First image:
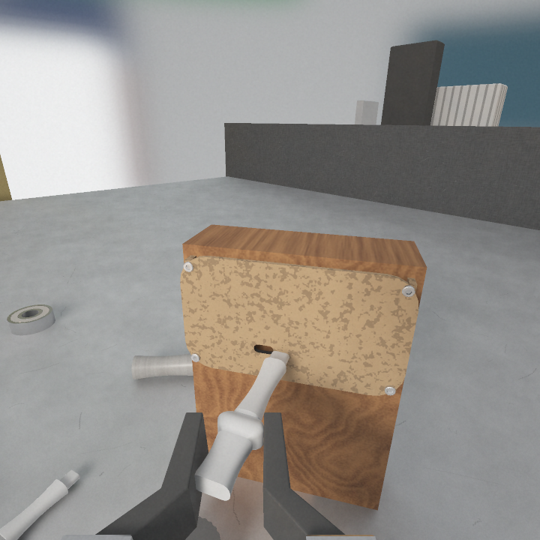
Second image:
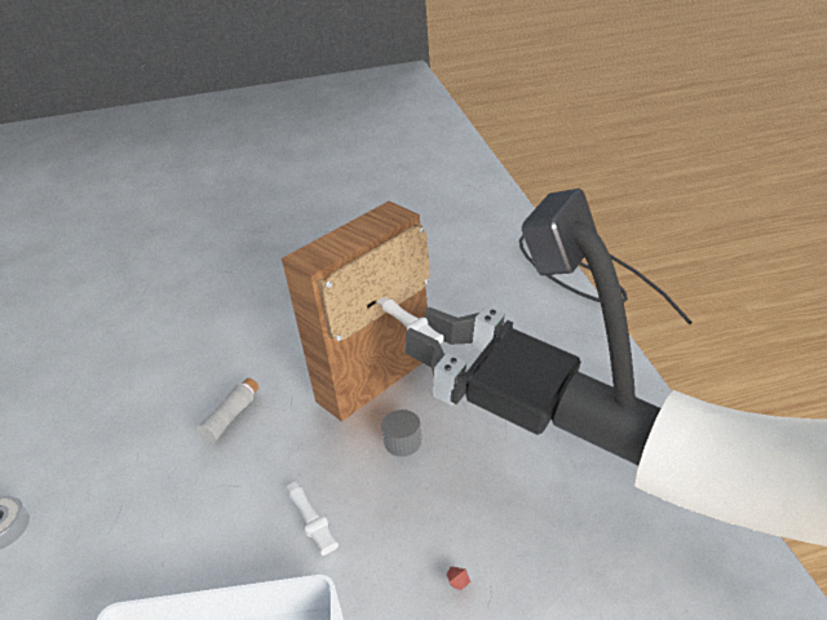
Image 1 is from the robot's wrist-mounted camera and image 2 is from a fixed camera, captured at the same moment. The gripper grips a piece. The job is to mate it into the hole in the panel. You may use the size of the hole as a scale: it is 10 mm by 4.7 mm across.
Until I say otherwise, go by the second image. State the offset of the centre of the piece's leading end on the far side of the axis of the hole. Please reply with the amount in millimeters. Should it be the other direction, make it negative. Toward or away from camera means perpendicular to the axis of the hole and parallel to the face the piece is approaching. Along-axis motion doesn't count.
5.9

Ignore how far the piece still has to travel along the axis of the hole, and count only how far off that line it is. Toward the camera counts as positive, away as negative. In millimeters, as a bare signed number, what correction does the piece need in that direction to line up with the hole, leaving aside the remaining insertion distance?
5.9
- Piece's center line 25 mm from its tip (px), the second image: (400, 314)
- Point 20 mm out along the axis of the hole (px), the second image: (388, 314)
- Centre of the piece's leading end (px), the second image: (381, 300)
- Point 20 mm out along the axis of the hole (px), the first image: (252, 375)
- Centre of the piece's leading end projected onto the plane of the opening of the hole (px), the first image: (281, 352)
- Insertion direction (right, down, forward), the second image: [-0.71, -0.40, 0.58]
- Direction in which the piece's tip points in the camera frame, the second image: [-0.63, -0.46, 0.63]
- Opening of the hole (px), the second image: (371, 304)

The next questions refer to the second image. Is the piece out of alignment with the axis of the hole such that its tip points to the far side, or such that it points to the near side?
Far side

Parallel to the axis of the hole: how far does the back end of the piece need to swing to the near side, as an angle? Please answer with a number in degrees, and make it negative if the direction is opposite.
-4
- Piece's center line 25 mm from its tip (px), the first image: (262, 389)
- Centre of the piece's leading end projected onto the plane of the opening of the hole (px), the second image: (379, 299)
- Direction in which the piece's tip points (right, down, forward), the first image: [0.34, -0.35, 0.87]
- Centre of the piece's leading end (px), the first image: (280, 354)

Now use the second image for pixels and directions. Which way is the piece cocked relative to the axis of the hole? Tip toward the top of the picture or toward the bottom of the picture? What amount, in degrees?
Up, 5 degrees
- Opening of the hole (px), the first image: (263, 349)

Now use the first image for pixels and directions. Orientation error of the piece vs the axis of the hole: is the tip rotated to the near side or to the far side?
Near side

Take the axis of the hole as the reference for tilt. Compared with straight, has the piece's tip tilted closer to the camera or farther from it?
Closer to the camera.

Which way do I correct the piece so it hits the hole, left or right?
left

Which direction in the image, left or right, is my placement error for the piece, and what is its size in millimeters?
Right, 8.8 mm
